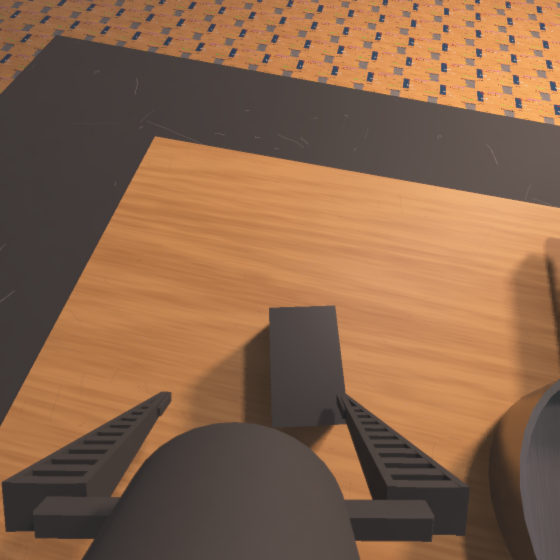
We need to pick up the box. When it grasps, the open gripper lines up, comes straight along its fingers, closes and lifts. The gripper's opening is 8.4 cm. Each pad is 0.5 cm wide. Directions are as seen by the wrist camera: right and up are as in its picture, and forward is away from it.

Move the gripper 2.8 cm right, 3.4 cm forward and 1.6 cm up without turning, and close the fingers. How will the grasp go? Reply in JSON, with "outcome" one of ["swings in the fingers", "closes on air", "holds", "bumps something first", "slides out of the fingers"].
{"outcome": "holds"}
